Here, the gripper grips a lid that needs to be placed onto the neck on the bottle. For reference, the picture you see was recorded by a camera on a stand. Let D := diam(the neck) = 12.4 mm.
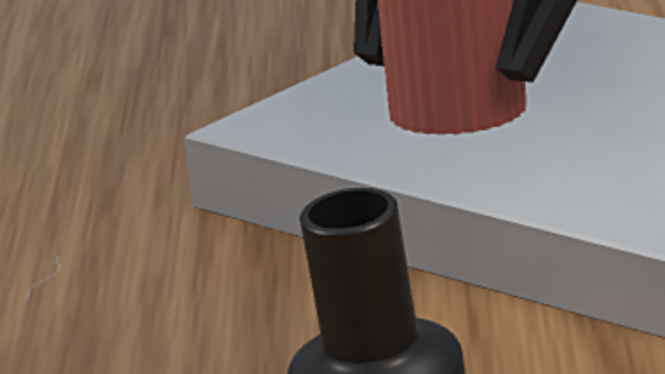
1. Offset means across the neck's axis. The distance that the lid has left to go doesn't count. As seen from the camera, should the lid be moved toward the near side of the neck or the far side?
near
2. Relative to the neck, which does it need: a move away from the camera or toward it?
toward
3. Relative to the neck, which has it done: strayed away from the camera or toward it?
away
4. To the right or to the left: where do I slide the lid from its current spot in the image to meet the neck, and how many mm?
To the left, 15.7 mm
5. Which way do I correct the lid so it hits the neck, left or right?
left
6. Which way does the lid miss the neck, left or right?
right
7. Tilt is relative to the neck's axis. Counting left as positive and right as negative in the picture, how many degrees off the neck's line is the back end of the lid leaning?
-3°
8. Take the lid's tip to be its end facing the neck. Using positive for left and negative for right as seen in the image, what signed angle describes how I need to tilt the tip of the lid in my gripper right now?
-3°
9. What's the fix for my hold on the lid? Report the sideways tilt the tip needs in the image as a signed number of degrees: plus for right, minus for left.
3°
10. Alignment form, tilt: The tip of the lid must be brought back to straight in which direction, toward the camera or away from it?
The tip must be brought back 6° away from the camera.
